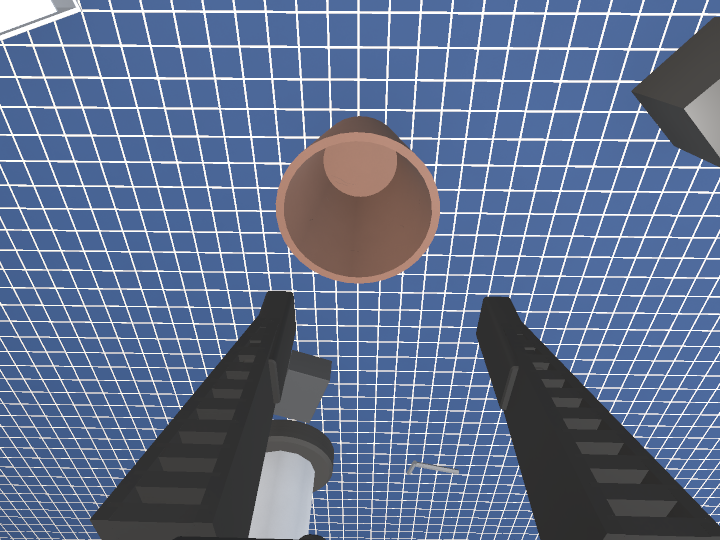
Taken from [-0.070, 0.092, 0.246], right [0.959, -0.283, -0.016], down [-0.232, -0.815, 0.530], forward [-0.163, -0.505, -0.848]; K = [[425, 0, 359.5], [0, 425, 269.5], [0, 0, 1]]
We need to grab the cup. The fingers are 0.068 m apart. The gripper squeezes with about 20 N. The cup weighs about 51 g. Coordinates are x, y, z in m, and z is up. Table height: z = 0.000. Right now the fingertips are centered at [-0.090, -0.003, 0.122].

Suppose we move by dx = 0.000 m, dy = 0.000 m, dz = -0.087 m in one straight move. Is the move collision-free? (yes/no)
no

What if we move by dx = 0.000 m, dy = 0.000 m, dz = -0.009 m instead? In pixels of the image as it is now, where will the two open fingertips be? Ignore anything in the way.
[298, 297] and [473, 301]

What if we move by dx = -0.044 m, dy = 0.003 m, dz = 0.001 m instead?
[183, 330] and [362, 335]

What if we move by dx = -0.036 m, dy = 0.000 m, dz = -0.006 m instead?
[211, 322] and [383, 326]

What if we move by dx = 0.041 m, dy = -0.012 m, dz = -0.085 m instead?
[397, 215] and [524, 218]

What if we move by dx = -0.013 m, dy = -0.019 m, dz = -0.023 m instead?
[290, 319] and [443, 323]

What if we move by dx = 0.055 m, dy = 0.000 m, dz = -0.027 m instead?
[433, 240] and [603, 245]

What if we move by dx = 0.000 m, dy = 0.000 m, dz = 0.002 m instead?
[294, 314] and [480, 319]
